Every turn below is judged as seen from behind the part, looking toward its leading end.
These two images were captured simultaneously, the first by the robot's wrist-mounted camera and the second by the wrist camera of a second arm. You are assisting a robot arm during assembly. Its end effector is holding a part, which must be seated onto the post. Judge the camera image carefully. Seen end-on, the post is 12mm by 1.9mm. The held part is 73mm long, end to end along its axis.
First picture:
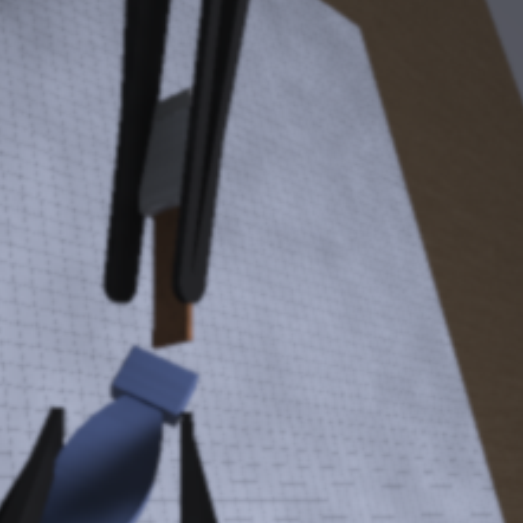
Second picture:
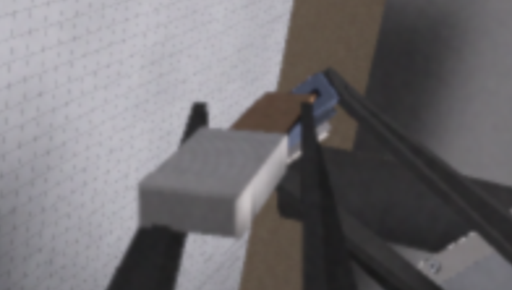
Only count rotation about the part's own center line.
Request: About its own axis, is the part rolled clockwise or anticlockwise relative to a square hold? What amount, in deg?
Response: Clockwise, 3°
